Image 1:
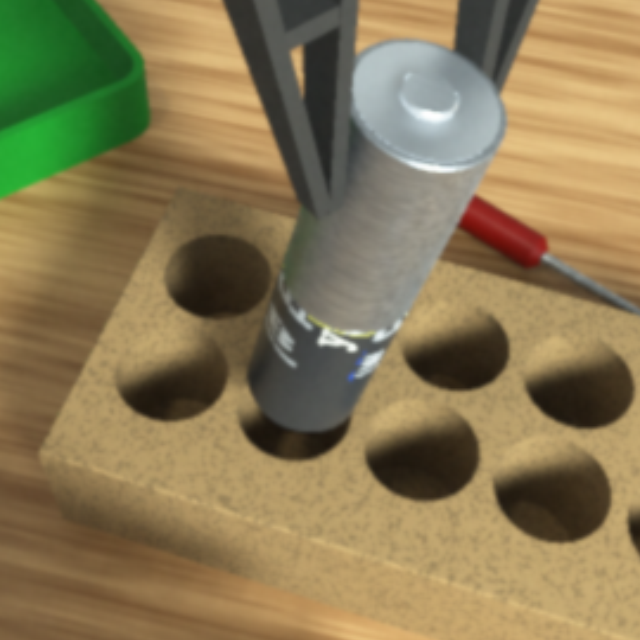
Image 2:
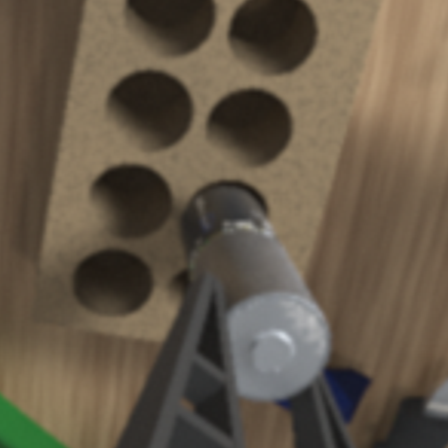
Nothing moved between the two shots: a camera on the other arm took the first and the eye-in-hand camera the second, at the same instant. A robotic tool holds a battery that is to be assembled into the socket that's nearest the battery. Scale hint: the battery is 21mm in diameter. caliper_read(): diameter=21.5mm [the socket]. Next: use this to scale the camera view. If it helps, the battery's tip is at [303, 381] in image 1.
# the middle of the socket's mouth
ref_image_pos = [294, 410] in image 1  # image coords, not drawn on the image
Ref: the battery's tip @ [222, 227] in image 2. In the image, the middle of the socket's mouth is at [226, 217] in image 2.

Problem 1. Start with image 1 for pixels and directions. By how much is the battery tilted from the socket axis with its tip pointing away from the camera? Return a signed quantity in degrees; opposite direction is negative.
2.3
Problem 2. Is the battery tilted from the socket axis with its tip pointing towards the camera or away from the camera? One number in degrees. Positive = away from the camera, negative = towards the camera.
2.3
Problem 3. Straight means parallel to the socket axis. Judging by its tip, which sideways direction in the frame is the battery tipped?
Left
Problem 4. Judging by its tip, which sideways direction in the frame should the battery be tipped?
Right
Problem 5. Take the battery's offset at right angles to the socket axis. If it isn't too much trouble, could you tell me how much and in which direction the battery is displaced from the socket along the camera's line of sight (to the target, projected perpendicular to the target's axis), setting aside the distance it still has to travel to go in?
1.8 mm away from the camera
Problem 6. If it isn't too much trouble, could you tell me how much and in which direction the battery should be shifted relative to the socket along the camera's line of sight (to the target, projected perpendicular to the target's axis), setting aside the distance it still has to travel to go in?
1.8 mm toward the camera
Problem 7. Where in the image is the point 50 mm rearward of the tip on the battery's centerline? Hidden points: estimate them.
[381, 204]
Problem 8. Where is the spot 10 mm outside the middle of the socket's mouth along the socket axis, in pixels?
[296, 381]
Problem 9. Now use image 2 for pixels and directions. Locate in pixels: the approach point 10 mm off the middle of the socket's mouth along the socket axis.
[230, 236]
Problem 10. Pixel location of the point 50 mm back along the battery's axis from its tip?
[253, 305]
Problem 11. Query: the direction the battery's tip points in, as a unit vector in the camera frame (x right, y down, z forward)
[-0.07, -0.13, 0.99]
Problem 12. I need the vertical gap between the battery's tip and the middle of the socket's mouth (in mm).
7.4 mm
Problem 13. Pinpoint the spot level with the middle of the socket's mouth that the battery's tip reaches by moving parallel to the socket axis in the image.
[219, 213]
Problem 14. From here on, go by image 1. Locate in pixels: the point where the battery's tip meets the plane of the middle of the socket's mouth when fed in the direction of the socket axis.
[302, 402]
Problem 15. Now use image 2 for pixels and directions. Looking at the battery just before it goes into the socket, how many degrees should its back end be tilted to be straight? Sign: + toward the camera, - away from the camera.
-10.2°
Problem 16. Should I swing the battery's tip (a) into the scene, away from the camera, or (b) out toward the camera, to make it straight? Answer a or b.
b
